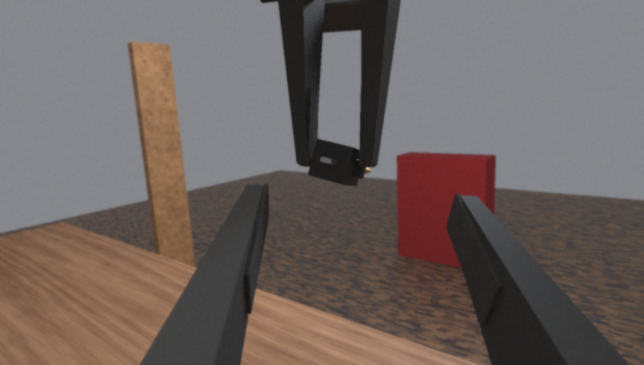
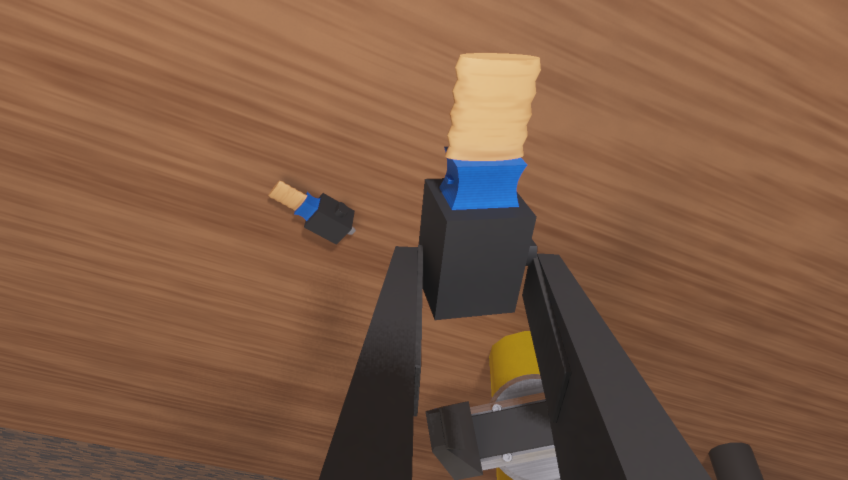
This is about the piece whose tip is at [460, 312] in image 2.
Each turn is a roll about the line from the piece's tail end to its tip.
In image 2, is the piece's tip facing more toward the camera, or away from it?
Away

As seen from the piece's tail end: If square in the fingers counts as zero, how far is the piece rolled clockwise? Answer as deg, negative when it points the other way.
-14

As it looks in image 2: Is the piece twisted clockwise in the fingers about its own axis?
No

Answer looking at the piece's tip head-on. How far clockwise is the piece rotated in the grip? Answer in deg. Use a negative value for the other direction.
14
